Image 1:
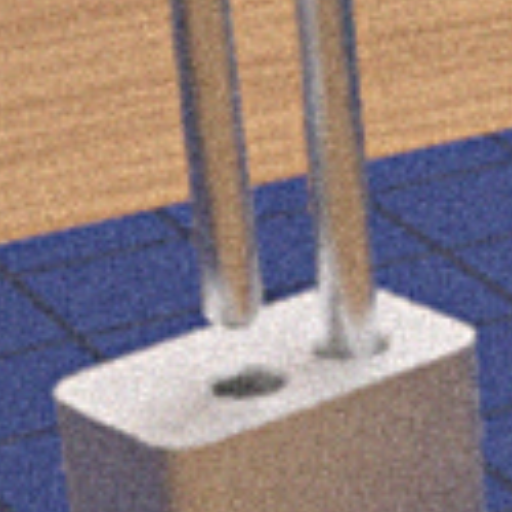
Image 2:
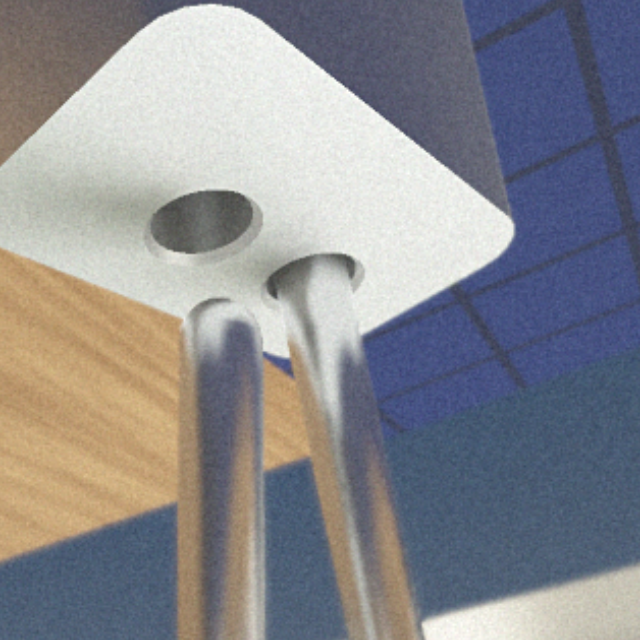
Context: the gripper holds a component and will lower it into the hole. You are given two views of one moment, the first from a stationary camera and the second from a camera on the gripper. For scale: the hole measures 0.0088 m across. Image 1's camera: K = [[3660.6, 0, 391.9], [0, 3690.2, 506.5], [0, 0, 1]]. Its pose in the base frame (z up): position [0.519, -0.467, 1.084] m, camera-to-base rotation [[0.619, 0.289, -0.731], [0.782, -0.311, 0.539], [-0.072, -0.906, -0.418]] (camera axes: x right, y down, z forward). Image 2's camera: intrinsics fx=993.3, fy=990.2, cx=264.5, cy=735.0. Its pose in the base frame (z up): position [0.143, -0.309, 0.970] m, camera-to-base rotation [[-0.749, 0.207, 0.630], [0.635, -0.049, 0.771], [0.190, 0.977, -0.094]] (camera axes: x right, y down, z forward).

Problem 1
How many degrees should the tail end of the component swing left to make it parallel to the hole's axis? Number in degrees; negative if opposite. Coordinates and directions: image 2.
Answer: -11

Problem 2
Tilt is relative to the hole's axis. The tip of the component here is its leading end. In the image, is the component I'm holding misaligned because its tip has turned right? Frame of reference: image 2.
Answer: Yes

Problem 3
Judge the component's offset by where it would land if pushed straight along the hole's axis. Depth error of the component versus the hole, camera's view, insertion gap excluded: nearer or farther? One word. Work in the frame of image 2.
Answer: nearer

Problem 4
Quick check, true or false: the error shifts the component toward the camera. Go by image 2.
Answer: True
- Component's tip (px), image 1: (235, 325)
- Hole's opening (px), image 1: (247, 382)
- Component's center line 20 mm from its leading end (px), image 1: (218, 175)
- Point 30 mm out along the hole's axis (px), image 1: (224, 137)
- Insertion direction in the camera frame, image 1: [0.07, 0.91, 0.42]
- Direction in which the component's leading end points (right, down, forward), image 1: [0.07, 0.81, 0.58]
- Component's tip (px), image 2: (220, 303)
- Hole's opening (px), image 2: (203, 230)
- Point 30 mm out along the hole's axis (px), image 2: (271, 570)
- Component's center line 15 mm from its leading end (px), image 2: (221, 478)
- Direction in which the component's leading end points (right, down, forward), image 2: [-0.01, -1.00, 0.09]
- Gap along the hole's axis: 7.1 mm
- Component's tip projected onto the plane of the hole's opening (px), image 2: (204, 224)
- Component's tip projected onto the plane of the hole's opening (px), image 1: (240, 381)
